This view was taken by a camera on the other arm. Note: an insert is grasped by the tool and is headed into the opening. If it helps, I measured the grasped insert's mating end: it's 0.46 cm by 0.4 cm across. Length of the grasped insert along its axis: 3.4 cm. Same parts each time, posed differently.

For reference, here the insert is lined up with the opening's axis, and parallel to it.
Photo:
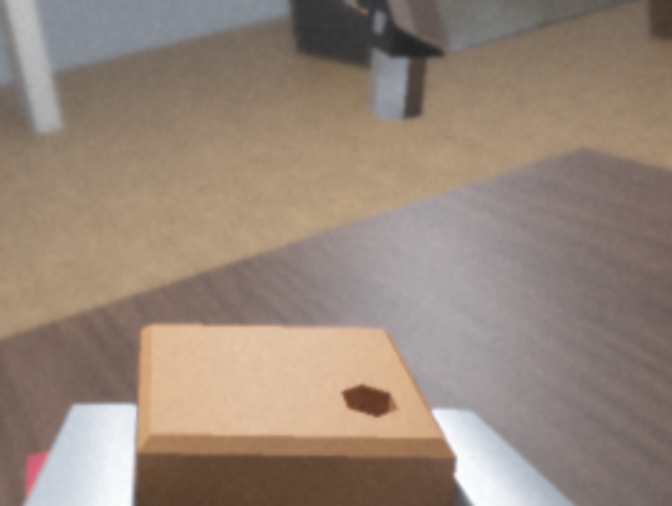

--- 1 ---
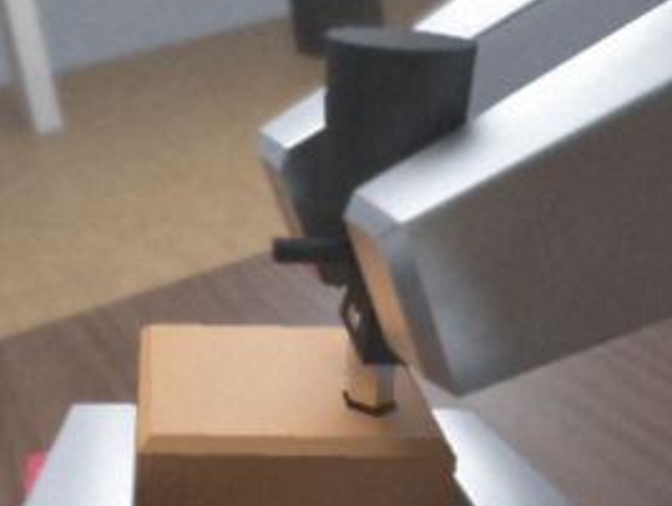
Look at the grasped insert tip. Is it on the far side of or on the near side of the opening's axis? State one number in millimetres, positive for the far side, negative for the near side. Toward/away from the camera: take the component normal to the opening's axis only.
-0.3
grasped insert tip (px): (368, 393)
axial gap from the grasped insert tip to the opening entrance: 0.8 mm

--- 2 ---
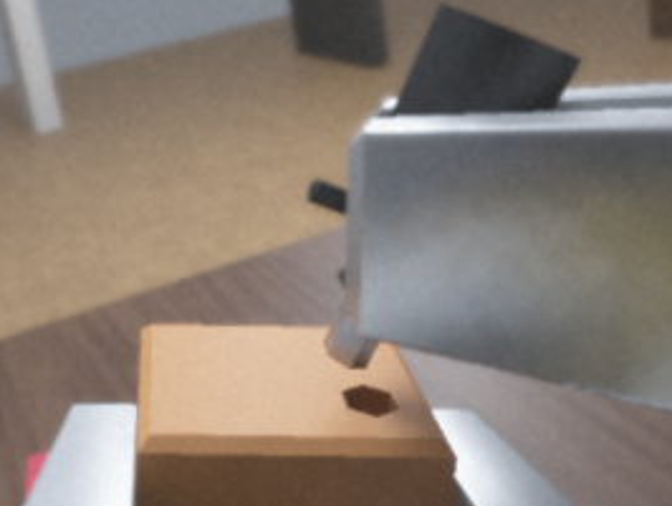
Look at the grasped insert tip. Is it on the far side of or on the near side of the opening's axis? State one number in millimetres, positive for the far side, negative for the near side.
0.6
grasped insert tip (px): (343, 356)
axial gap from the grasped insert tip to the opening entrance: 3.7 mm

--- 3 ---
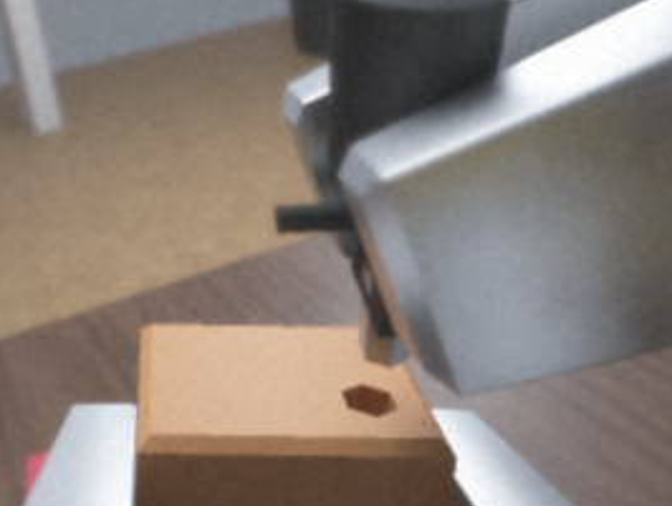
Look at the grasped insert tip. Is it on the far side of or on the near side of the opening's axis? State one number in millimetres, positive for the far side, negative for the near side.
-3.5
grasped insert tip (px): (383, 351)
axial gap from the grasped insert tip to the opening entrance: 7.1 mm

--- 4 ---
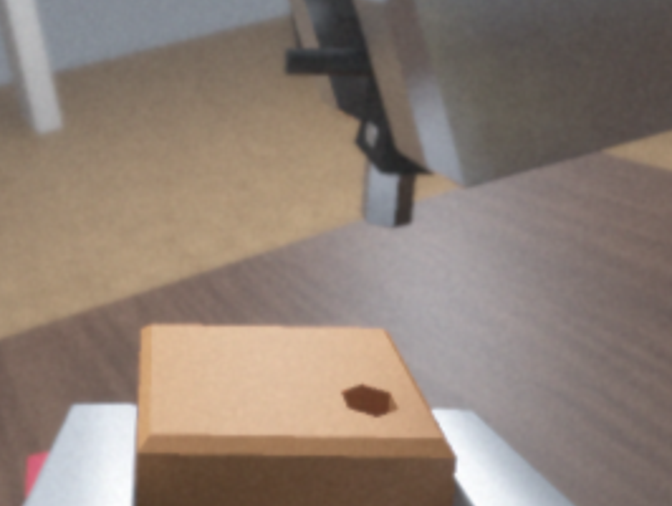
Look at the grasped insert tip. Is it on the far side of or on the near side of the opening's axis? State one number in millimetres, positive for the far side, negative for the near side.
0.0
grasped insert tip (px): (385, 219)
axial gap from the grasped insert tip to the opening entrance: 18.0 mm

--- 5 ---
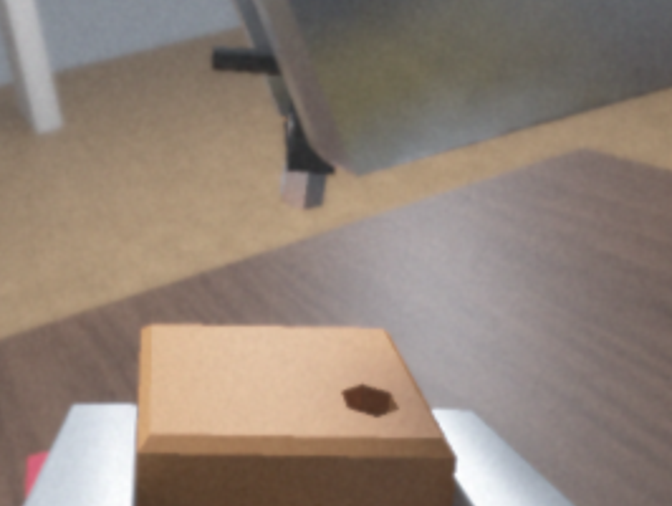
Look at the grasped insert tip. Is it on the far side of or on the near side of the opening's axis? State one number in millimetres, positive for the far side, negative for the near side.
5.4
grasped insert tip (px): (301, 199)
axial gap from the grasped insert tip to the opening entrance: 17.3 mm

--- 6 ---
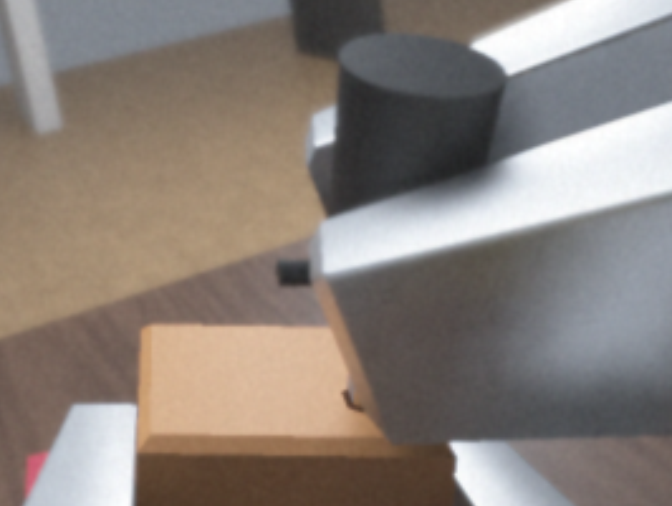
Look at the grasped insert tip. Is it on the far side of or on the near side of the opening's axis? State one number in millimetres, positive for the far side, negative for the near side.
-0.1
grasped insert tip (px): (370, 395)
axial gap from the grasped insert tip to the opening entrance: 0.6 mm

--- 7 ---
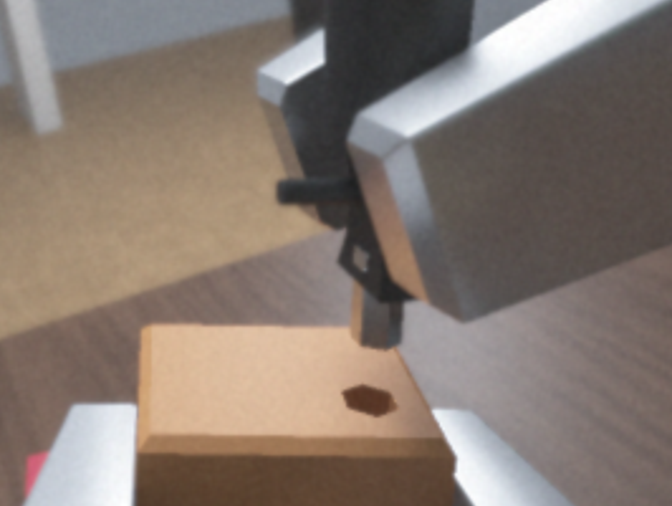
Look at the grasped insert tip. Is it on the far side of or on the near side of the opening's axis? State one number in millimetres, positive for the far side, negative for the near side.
-1.2
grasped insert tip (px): (375, 340)
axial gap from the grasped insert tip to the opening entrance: 6.8 mm
